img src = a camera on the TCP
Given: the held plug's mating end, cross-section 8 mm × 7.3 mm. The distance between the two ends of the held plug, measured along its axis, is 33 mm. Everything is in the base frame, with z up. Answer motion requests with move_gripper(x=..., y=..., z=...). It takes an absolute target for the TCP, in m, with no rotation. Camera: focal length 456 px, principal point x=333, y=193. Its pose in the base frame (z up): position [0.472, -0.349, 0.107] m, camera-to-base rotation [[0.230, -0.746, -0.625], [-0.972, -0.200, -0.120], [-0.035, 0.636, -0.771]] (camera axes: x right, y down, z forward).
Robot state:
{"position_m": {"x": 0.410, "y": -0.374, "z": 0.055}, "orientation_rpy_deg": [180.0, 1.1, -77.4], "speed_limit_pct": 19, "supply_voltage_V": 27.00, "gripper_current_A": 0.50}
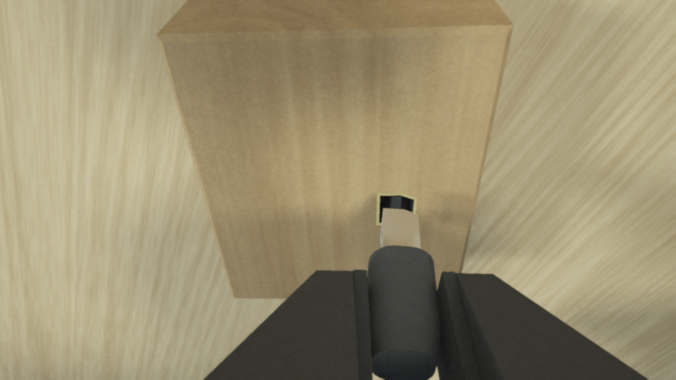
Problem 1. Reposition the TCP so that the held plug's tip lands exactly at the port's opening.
move_gripper(x=0.406, y=-0.375, z=0.046)
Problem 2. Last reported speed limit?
19%
